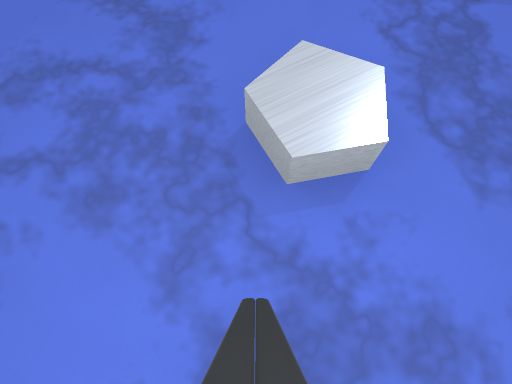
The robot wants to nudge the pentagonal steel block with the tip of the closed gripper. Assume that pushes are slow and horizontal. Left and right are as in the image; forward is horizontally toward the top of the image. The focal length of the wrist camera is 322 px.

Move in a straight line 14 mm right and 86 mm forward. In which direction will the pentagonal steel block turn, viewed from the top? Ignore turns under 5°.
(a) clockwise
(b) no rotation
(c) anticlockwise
a

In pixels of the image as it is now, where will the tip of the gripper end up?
(285, 104)

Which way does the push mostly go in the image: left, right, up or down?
up

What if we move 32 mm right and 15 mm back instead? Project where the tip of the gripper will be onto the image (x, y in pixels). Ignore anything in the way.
(352, 354)

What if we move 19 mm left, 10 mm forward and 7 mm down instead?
(205, 277)

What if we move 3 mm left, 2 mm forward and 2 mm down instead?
(245, 298)

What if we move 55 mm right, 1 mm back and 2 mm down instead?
(412, 307)
